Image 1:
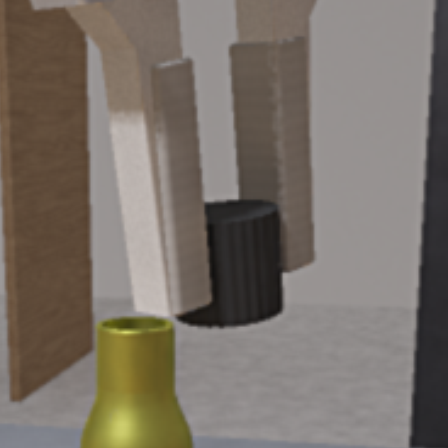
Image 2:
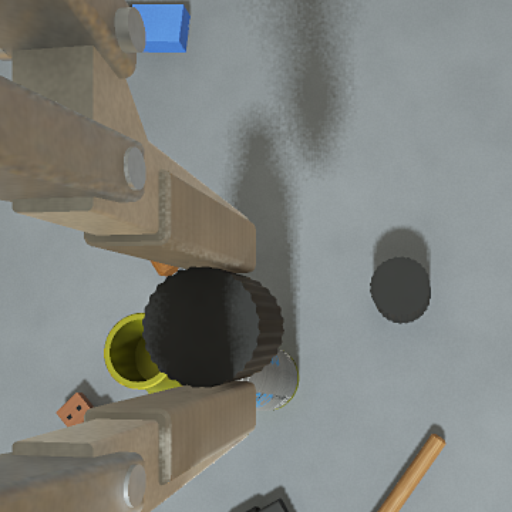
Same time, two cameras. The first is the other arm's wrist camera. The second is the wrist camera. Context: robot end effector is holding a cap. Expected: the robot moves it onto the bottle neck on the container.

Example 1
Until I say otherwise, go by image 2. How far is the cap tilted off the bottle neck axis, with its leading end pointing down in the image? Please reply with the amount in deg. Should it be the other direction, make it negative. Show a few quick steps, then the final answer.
Leading end at (233, 327)
20 mm back along its center line: (200, 327)
If it were straight, that would be at (199, 312)
The difference has a component of 13.9 px down in the image
At about 5.65 px/mm, that's 13.9 / 5.65 = 2.5 mm
Its back end leans asin(2.5 / 20) = 7° that way, so its leading end points up in the image
Final answer: -7
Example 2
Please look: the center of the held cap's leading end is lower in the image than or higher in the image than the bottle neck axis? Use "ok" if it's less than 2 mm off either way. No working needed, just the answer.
higher
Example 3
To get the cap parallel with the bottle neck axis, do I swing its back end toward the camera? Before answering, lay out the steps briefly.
If it were straight, the cap would be seen about 19° from end-on
It's seen about 17° from end-on
Its back end leans 19 - 17 = 2° toward the camera, so its leading end points away from the camera
Final answer: no
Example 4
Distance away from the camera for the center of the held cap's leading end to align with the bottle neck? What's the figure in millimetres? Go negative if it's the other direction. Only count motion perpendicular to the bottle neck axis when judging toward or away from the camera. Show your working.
Image 2: leading end at (233, 327), bottle neck at (139, 350)
Image 1: leading end at (229, 311), bottle neck at (135, 323)
Let g be the gap along the axis, d the offset away from image 2's camera, and s the offset downward in image 2
s ≈ -10.6 mm
In image 2 it looks -17.1 mm out along the axis: 0.43 g + 0.9 d + 0.07 s = -17.1
In image 1 it looks 2.1 mm out along the axis: 0.98 g + 0.17 d - 0.09 s = 2.1
Solving: g = 4.7 mm, d = -20.4 mm
Final answer: 20.4
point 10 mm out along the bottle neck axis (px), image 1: (134, 276)
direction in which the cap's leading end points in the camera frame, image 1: [0.12, 0.93, 0.35]
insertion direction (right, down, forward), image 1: [0.02, 0.96, 0.27]
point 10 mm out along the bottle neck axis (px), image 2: (117, 345)
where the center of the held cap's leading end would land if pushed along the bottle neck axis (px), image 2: (239, 330)
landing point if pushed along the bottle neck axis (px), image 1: (229, 334)
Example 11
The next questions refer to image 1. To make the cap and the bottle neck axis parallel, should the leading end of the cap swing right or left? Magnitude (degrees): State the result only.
left, 5 degrees
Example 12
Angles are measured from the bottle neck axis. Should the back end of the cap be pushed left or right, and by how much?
Right, 5°
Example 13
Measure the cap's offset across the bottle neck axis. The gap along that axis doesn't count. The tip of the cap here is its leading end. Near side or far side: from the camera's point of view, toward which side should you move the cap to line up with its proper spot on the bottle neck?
Far side
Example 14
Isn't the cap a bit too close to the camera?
Yes
